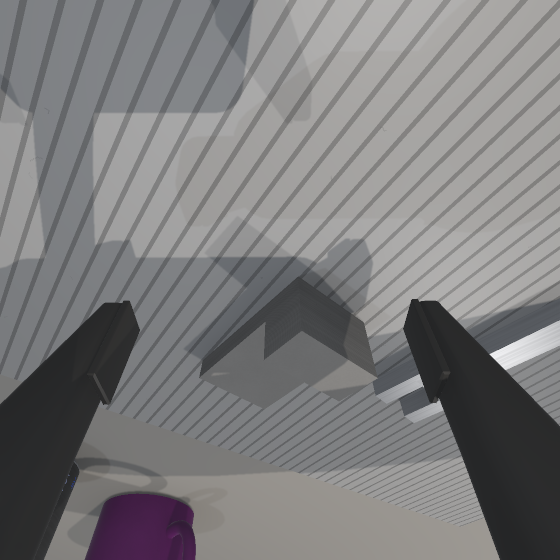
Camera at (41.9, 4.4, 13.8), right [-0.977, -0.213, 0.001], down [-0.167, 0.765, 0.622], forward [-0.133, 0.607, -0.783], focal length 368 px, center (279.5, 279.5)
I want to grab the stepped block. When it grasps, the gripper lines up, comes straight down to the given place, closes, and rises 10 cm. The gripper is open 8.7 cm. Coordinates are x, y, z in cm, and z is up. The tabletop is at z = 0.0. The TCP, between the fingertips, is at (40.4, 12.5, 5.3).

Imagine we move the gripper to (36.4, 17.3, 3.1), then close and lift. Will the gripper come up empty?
No.

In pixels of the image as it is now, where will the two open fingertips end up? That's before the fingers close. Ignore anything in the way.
(242, 369) and (430, 368)

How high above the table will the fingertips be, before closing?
3.1 cm

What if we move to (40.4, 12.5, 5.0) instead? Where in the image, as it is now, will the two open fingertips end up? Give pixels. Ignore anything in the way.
(138, 309) and (404, 307)

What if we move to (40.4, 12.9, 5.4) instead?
(134, 326) and (402, 325)
